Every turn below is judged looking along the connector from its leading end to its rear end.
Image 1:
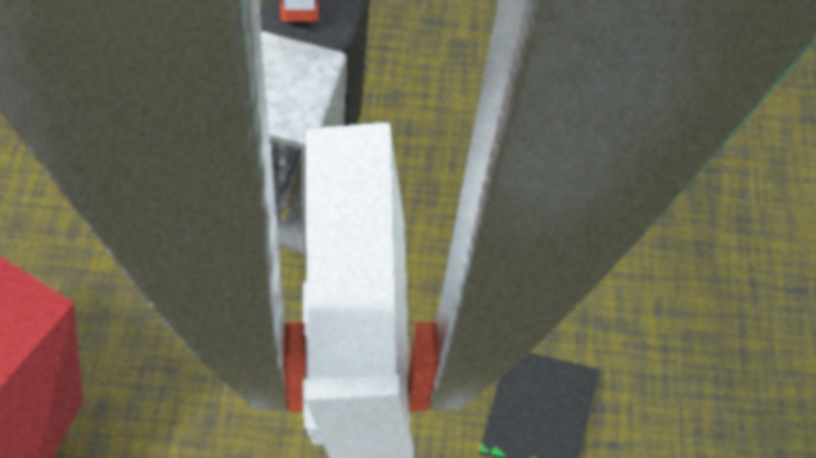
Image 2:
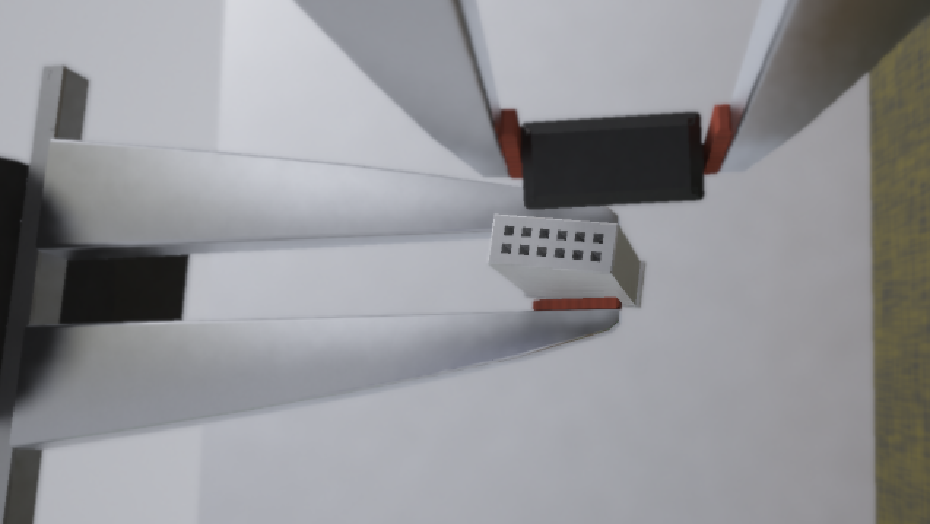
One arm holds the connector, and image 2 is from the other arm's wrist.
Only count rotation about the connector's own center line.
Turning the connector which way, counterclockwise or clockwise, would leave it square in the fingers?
counterclockwise
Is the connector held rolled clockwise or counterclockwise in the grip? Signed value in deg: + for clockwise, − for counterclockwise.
7.5
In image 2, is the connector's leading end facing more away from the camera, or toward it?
toward
